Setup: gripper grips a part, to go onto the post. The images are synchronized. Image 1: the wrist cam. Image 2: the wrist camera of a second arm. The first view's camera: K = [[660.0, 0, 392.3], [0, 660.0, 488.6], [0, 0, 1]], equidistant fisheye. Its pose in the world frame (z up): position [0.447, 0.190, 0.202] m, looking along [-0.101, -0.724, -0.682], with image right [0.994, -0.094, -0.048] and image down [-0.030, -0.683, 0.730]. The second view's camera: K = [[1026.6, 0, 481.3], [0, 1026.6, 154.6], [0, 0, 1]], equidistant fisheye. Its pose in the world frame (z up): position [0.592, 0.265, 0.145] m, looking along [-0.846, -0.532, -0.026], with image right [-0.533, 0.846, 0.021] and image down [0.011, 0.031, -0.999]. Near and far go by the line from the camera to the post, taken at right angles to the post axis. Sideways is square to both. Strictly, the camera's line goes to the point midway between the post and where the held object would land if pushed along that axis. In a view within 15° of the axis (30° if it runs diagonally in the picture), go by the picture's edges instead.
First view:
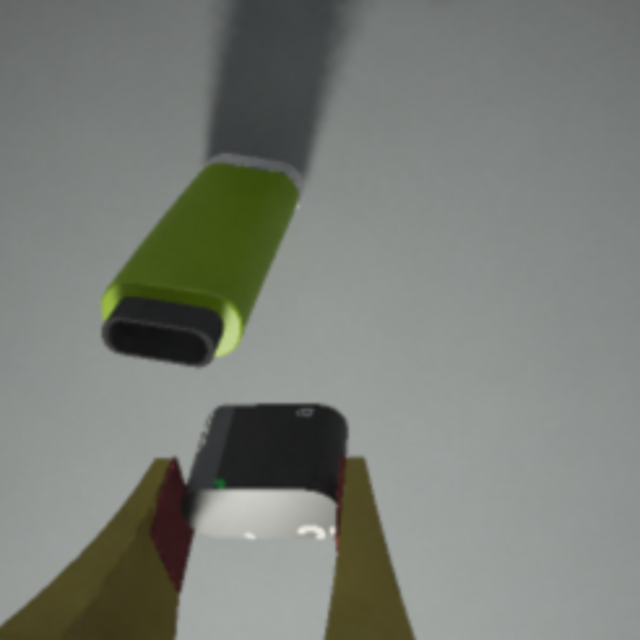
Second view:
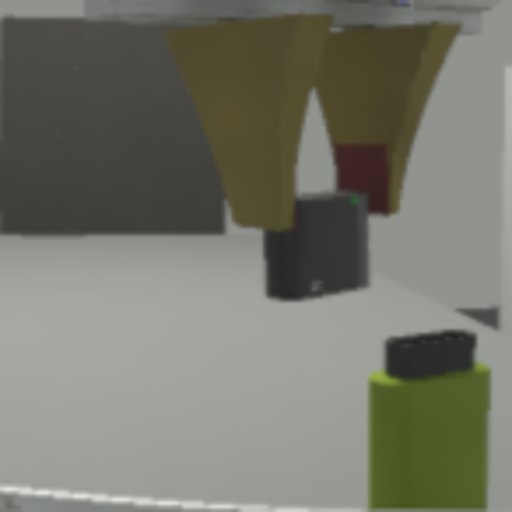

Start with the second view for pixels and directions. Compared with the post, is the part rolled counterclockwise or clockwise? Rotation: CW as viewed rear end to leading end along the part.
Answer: Counterclockwise
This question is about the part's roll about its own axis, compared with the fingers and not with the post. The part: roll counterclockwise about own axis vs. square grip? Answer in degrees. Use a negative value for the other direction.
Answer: 0.0
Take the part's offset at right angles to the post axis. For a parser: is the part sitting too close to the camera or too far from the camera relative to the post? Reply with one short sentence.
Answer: It is too close to the camera.
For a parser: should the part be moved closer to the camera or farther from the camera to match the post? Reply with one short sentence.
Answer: It should be moved farther from the camera.
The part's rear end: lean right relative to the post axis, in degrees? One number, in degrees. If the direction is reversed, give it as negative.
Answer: -2.0
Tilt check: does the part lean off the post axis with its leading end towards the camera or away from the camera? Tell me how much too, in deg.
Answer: Away, 1.0 degrees
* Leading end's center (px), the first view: [276, 427]
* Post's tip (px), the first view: [156, 342]
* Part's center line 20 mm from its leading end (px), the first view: [261, 503]
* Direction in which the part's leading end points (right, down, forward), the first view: [0.01, -0.74, 0.67]
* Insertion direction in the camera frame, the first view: [0.05, -0.73, 0.68]
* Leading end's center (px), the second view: [319, 291]
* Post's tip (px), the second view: [431, 336]
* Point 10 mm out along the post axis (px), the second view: [431, 297]
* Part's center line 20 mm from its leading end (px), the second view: [316, 206]
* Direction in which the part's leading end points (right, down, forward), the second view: [0.01, 1.00, 0.05]
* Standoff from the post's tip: 13.0 mm
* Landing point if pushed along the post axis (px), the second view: [319, 345]
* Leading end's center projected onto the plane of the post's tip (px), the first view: [287, 387]
